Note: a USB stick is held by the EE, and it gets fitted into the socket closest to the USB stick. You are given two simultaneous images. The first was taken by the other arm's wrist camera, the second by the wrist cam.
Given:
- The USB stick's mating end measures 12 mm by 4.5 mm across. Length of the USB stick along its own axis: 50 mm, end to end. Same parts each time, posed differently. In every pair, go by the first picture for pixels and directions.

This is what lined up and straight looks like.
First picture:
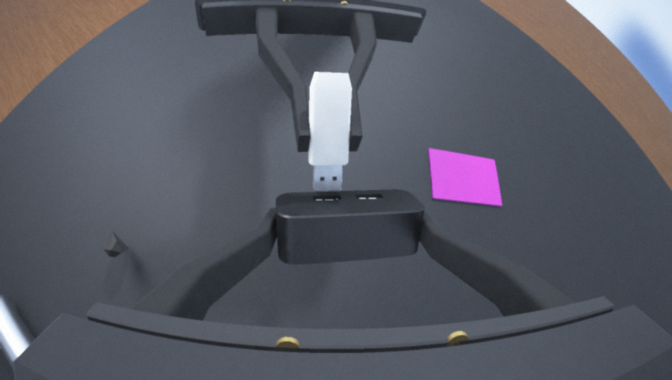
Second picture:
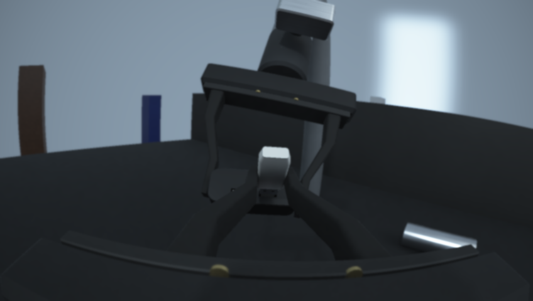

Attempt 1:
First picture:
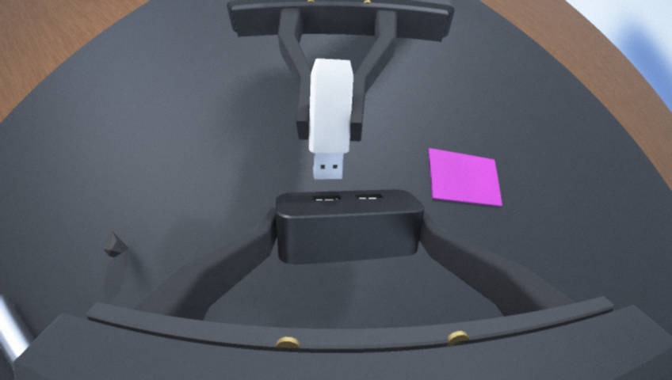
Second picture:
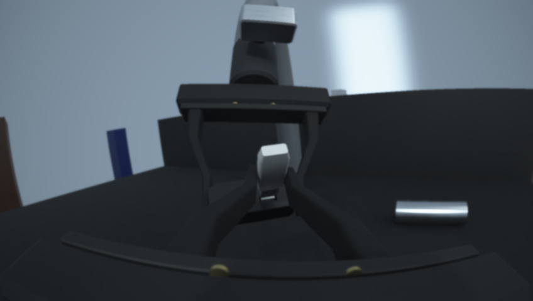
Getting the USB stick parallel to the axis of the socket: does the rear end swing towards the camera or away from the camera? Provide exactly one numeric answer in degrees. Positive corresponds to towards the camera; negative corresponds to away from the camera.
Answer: 0

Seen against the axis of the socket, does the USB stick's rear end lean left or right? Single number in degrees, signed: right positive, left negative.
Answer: 0

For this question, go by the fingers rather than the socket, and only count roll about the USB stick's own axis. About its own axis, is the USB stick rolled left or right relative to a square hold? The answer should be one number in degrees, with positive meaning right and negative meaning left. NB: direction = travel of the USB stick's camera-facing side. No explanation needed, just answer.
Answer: +13

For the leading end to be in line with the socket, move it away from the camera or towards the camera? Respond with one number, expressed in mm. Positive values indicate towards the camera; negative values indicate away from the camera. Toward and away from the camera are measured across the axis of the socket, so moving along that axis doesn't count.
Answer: 0.0

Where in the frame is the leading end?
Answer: (327, 177)

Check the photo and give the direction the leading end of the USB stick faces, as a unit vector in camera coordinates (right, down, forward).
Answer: [-0.05, 0.93, 0.35]

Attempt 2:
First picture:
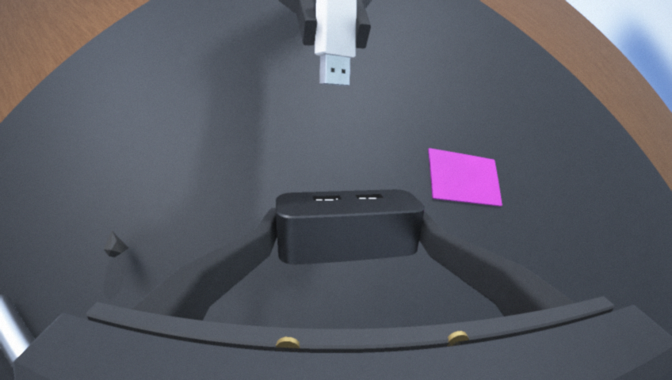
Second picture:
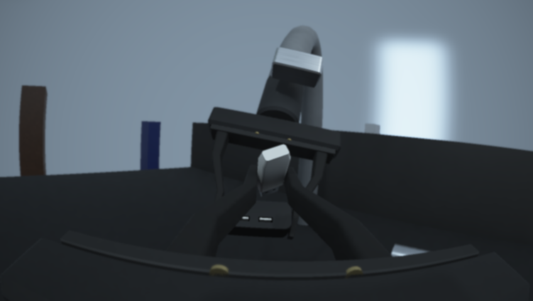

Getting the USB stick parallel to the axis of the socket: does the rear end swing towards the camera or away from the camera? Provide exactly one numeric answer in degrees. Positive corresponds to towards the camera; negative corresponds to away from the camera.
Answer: +6

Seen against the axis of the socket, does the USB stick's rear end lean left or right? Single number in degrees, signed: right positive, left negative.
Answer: -1

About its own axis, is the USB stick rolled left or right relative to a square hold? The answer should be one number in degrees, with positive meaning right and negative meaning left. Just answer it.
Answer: +25

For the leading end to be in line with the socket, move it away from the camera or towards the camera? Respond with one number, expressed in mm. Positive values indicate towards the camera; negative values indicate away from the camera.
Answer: +0.2

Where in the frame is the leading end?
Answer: (334, 84)

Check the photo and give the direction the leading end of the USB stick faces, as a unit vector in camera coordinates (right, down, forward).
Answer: [-0.02, 0.97, 0.25]

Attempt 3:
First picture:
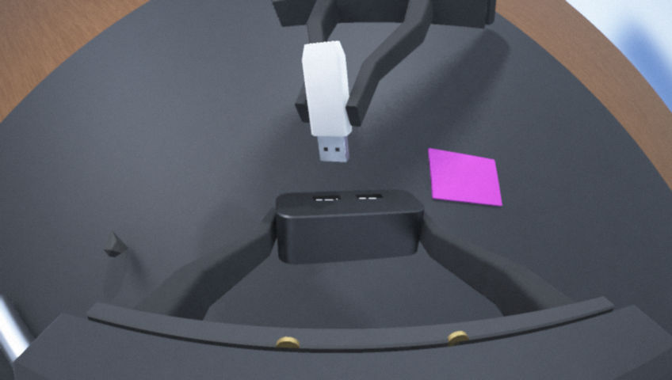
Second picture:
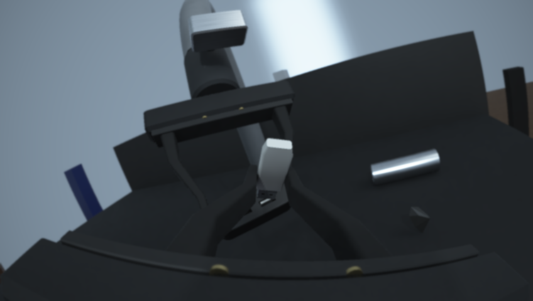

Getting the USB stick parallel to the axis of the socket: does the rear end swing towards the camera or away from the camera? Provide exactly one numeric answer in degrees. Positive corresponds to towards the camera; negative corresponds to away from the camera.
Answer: -7

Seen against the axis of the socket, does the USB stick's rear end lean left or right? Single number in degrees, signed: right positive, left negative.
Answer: -8

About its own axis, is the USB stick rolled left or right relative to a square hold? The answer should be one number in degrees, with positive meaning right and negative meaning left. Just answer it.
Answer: 0

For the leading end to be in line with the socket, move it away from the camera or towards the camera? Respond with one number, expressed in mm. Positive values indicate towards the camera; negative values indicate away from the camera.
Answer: +2.8

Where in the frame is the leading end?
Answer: (334, 159)

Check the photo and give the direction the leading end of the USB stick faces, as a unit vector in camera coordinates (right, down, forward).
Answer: [0.10, 0.88, 0.46]

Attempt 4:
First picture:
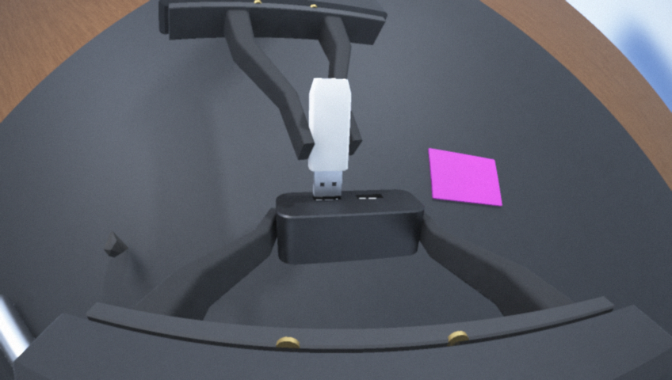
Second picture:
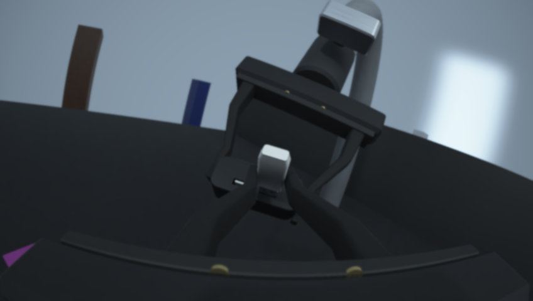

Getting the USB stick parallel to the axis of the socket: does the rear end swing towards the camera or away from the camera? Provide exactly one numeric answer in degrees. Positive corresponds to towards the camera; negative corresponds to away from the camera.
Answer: 0

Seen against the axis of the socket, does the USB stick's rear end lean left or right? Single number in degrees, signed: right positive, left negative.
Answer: 0

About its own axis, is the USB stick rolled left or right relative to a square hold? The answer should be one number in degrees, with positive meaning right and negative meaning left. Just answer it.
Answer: -16

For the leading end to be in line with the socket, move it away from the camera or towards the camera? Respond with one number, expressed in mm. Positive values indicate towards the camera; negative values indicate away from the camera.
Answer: 0.0

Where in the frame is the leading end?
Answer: (327, 194)

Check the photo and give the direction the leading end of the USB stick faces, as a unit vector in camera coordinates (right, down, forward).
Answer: [-0.04, 0.94, 0.35]
